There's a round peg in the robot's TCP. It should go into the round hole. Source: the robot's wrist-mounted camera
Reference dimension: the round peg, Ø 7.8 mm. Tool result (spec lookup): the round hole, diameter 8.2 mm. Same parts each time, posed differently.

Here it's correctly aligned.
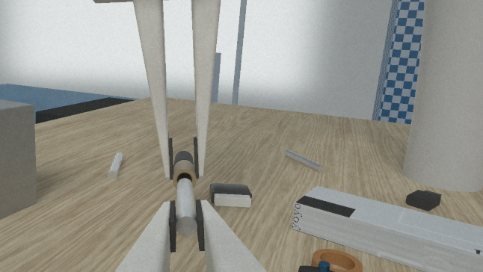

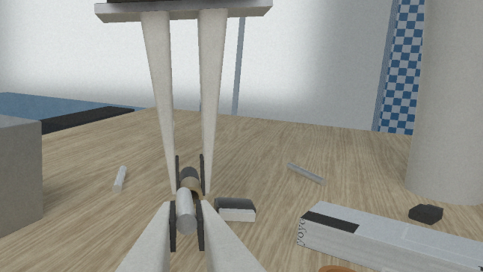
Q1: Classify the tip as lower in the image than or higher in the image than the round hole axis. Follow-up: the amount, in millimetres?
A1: 5.1 mm higher

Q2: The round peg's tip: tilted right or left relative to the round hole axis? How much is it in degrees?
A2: 0.4 deg left
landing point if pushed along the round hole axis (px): (183, 188)

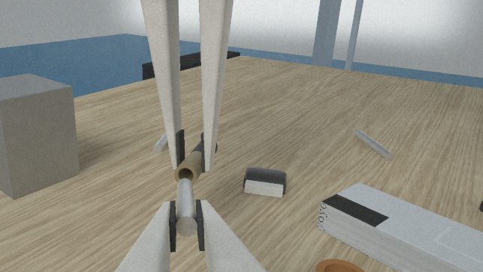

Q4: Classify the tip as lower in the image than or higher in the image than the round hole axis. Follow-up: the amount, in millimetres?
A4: 1.0 mm lower

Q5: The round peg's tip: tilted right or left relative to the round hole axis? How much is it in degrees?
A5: 16.0 deg left
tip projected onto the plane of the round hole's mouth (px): (190, 177)
